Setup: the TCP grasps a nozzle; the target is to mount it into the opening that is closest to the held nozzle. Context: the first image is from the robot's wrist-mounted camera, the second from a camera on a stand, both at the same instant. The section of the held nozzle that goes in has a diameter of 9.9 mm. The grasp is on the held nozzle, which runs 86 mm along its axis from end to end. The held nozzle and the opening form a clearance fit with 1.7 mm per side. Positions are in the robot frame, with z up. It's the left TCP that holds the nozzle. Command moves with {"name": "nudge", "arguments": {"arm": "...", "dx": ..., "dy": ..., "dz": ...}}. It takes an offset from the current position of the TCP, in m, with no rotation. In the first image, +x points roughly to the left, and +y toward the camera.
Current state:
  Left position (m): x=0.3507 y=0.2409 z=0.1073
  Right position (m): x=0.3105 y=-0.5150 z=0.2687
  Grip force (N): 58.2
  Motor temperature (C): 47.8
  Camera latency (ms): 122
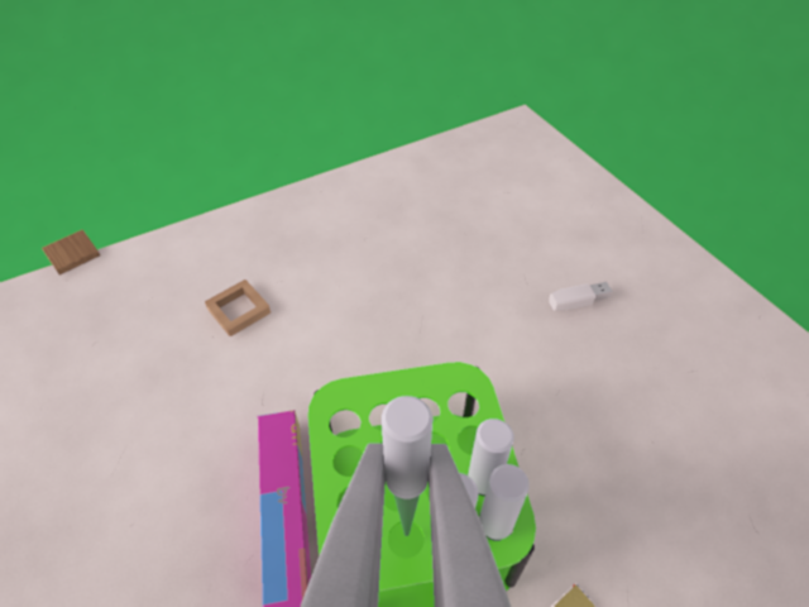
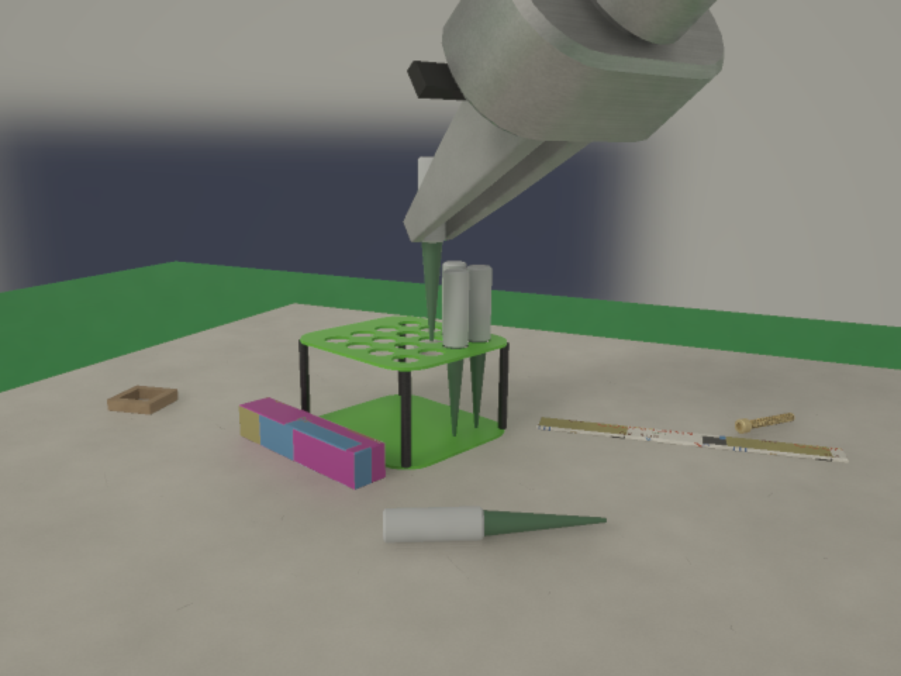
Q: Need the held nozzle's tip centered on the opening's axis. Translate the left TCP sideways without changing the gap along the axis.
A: {"name": "nudge", "arguments": {"arm": "left", "dx": 0.0003, "dy": 0.0003, "dz": 0.0000}}
